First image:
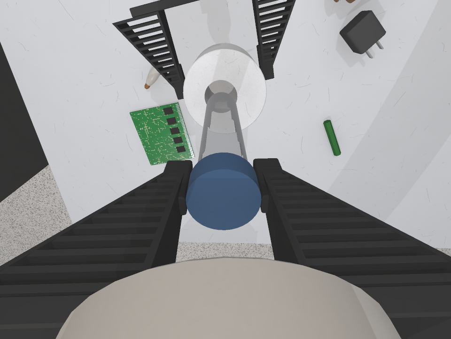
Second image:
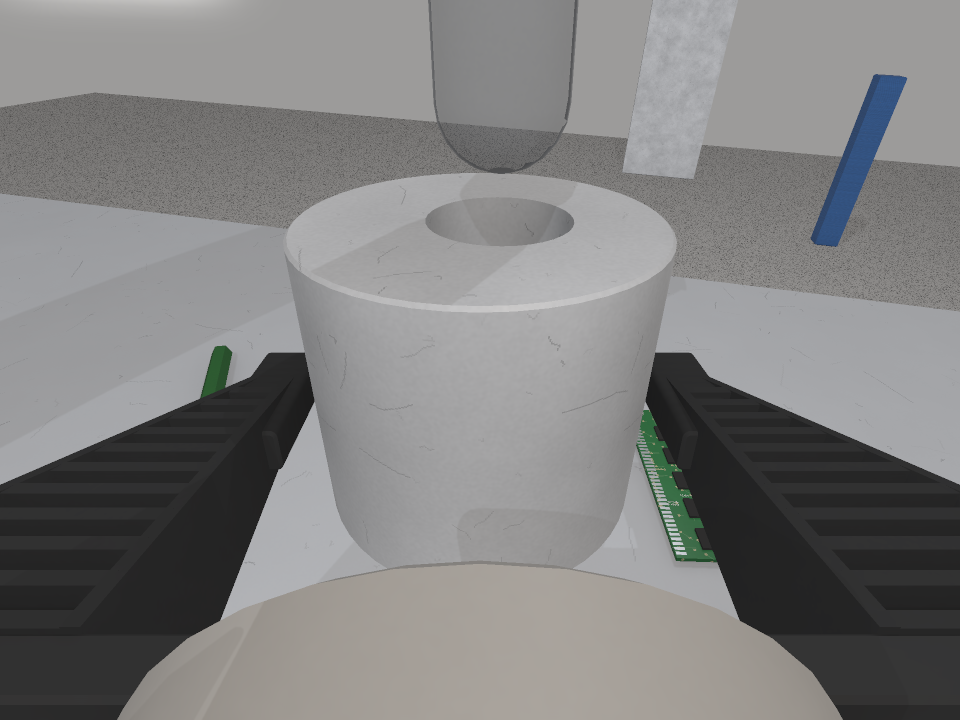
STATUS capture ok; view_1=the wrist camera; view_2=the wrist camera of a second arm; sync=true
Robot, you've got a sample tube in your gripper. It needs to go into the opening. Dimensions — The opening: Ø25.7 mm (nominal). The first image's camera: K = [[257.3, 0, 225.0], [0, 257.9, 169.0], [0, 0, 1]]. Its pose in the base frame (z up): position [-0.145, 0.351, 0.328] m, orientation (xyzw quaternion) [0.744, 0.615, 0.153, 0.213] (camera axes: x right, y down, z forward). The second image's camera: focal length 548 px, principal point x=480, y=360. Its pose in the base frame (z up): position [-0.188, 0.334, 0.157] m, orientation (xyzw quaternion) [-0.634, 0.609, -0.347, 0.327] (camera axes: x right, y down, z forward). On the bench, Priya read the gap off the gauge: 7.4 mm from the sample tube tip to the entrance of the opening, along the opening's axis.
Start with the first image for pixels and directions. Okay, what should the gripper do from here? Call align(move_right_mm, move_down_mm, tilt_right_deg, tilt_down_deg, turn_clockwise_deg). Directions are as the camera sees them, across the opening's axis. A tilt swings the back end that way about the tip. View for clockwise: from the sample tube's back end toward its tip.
align(-0.4, -3.1, -1, 0, 0)
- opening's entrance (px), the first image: x=220, y=97
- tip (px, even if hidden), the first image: x=221, y=103
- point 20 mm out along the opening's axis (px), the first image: x=220, y=104
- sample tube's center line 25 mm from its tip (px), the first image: x=221, y=113
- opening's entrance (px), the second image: x=499, y=218
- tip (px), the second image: x=501, y=170
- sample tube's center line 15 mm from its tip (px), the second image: x=502, y=71
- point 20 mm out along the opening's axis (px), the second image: x=502, y=91
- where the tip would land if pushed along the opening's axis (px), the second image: x=500, y=213
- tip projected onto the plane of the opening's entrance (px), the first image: x=221, y=101
